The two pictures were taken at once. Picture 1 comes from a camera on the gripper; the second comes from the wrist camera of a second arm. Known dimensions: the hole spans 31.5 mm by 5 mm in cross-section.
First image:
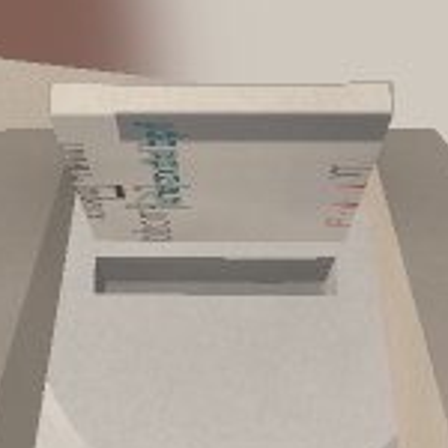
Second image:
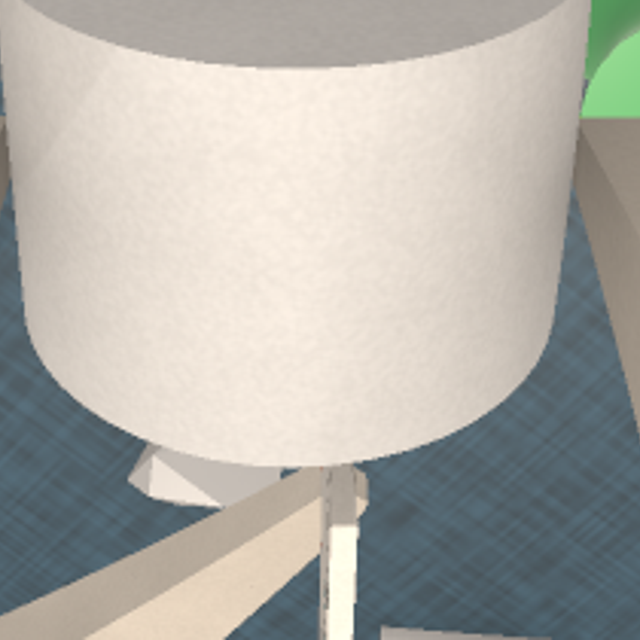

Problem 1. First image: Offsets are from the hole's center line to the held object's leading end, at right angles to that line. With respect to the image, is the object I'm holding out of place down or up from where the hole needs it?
up
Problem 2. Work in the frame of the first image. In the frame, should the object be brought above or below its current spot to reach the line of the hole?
Below
